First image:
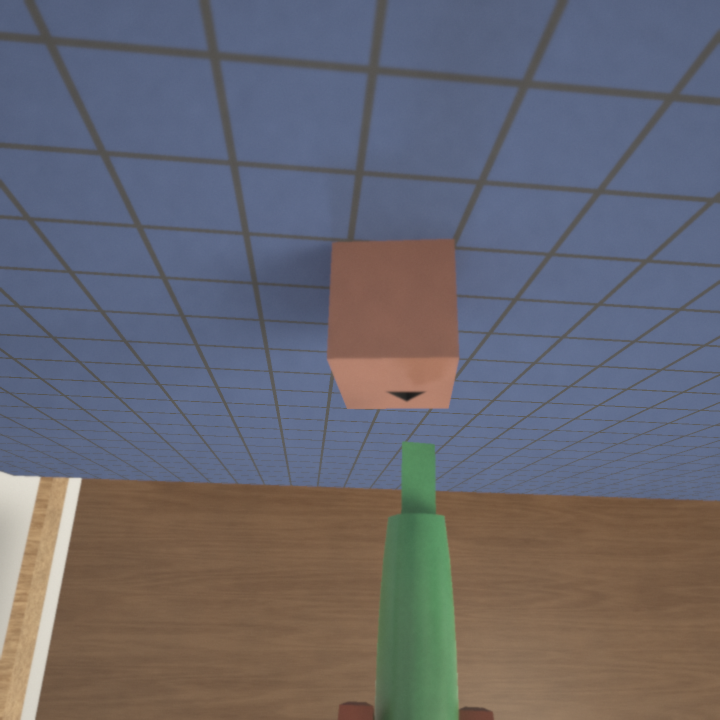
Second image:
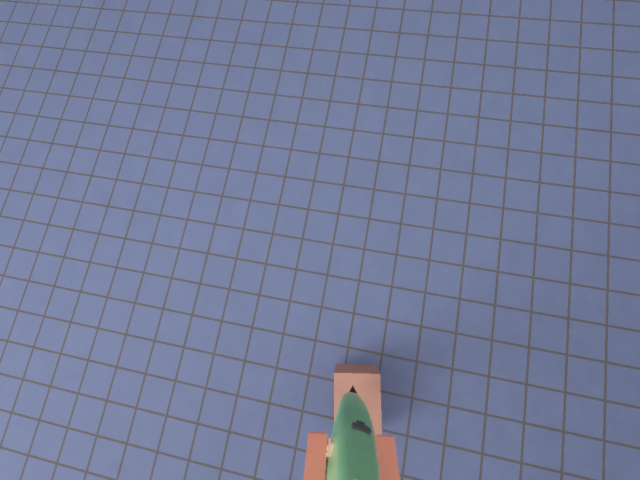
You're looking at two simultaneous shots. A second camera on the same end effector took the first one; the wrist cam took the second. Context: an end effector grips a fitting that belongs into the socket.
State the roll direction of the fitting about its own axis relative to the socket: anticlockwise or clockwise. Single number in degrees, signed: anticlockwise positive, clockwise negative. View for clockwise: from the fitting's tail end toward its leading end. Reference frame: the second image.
-17
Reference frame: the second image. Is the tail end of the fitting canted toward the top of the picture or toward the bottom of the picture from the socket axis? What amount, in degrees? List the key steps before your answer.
Leading end at (349, 400)
50 mm back along its center line: (350, 442)
If it were straight, that would be at (348, 442)
The difference has a component of 0.1 px toward the bottom of the picture
At about 3.13 px/mm, that's 0.1 / 3.13 = 0.0 mm
Its tail end leans asin(0.0 / 50) = 0° that way
Final answer: 0°
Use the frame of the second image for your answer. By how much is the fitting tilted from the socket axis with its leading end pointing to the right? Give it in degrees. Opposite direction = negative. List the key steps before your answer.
Leading end at (349, 400)
50 mm back along its center line: (350, 442)
If it were straight, that would be at (348, 442)
The difference has a component of 2.0 px to the right
At about 2.84 px/mm, that's 2.0 / 2.84 = 0.7 mm
Its tail end leans asin(0.7 / 50) = 1° that way, so its leading end points to the left
Final answer: -1
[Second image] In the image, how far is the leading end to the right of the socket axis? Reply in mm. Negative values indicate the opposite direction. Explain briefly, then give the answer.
Leading end at (349, 400), socket at (352, 396)
Gap along the axis ≈ 11.3 mm
Pushed straight in, it lands at (349, 393)
Its miss has a component of 3.6 px to the left
Scale that way ≈ 1.85 px/mm
Offset = 3.6 / 1.85 = 1.9 mm
Final answer: -1.9
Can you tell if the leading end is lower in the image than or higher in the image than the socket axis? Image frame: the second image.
Higher
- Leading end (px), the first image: (415, 444)
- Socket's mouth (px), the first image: (406, 394)
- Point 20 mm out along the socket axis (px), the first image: (407, 483)
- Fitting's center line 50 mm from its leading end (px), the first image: (415, 701)
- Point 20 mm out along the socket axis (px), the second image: (353, 407)
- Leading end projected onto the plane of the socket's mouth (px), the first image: (415, 396)
